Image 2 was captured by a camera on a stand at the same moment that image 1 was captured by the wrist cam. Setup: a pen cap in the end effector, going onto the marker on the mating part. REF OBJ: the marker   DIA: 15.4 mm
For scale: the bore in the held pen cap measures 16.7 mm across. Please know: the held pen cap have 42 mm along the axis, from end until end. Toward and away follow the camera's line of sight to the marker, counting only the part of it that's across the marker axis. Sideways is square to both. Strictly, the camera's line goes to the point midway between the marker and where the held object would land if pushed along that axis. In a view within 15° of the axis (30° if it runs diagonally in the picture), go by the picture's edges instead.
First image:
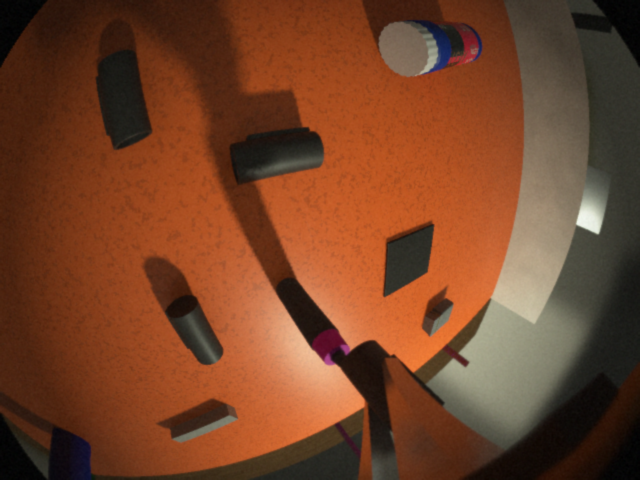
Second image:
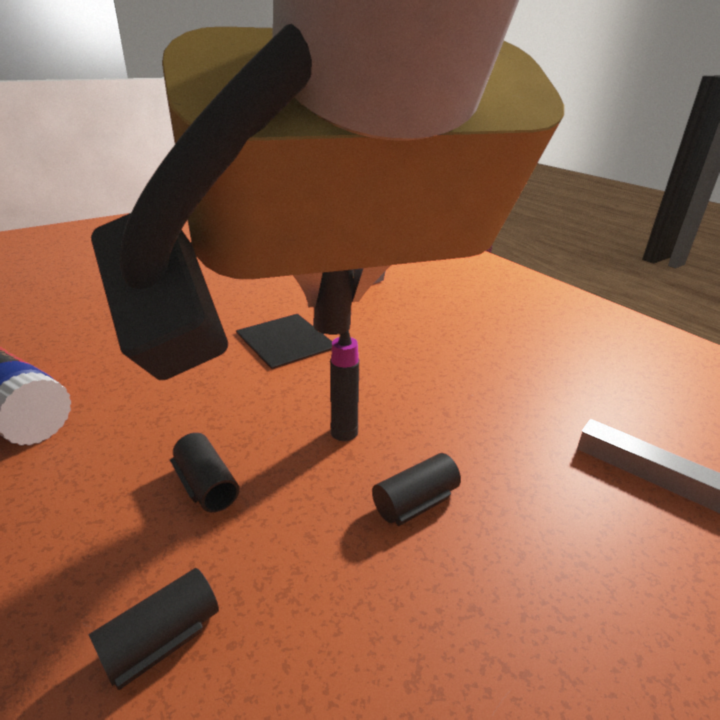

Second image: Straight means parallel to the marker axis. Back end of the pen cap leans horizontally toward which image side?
Right
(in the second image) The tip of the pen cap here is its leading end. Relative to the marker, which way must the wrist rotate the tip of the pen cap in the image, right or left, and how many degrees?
Right, 2.0 degrees
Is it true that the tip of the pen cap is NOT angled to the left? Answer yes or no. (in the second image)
no
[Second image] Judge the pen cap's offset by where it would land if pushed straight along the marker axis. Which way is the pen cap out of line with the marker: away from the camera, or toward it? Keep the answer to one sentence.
It is out of line away from the camera.
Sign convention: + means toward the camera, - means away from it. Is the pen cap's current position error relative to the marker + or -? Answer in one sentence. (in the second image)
The error is -.
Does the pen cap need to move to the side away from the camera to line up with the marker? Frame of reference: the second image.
No
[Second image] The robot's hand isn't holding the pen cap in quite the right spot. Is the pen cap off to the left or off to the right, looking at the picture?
It's off to the left.
